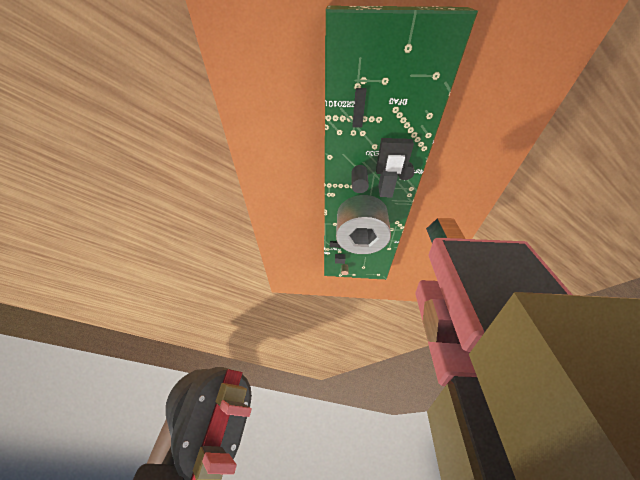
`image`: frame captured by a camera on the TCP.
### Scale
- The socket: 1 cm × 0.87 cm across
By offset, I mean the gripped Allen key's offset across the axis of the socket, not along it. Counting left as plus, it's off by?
-25 mm

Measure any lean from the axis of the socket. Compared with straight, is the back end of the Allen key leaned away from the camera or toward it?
Toward the camera

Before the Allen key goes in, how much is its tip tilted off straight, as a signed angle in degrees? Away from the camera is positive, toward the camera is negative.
+8°

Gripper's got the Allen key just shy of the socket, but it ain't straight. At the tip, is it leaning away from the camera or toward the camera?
Away

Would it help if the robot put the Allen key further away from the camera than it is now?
Yes

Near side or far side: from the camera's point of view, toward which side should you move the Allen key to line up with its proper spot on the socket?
Far side

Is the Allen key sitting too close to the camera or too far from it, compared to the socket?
Too close
